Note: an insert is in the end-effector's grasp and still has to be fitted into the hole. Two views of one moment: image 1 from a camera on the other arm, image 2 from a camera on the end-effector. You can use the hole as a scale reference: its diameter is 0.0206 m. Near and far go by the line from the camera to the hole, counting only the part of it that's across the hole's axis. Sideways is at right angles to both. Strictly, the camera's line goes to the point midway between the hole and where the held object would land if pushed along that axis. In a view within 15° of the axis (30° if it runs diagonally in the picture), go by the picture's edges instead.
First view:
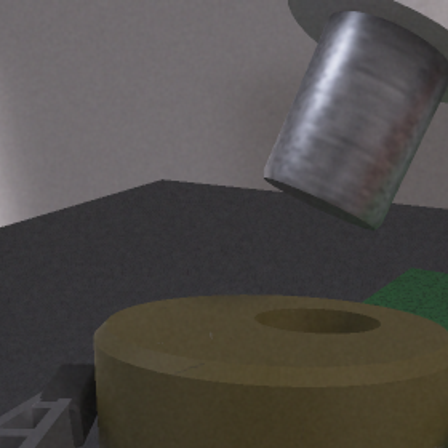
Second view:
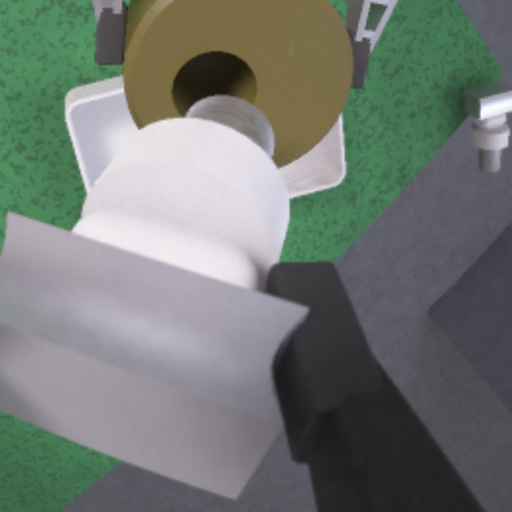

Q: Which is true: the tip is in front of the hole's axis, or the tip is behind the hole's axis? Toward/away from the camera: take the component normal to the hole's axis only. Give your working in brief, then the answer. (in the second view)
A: The second view: tip at (228, 136), hole at (214, 91)
The first view: tip at (319, 204), hole at (317, 319)
Let g be the gap along the axis, d the offset away from the second view's camera, and s the offset to the right in the second view
s ≈ -0.5 mm
In the second view it looks 10.1 mm out along the axis: 0.44 g + 0.9 d = 10.1
In the first view it looks 18.0 mm out along the axis: 0.98 g + 0.16 d - 0.1 s = 18.0
Solving: g = 17.9 mm, d = 2.5 mm
=> Behind
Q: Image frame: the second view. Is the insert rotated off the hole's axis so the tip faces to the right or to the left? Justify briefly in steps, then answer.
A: Tip at (228, 136)
50 mm back along its center line: (149, 301)
If it were straight, that would be at (283, 308)
The difference has a component of 125.8 px to the left
At about 6.82 px/mm, that's 125.8 / 6.82 = 18.4 mm
Its rear end leans asin(18.4 / 50) = 22° that way, so its tip points to the right
=> Right
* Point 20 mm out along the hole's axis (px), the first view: (325, 190)
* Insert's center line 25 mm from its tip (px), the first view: (392, 43)
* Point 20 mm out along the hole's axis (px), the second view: (229, 131)
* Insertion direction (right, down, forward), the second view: [-0.03, -0.65, 0.76]
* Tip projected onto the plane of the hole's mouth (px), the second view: (215, 100)
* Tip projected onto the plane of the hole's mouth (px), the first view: (312, 316)
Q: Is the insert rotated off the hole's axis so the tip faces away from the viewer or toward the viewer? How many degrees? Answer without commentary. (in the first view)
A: Toward, 6°
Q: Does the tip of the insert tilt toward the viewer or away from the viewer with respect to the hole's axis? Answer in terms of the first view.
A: Toward
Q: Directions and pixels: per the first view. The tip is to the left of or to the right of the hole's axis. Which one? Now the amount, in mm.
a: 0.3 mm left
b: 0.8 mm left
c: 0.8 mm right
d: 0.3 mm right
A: b
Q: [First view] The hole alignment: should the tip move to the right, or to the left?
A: Right
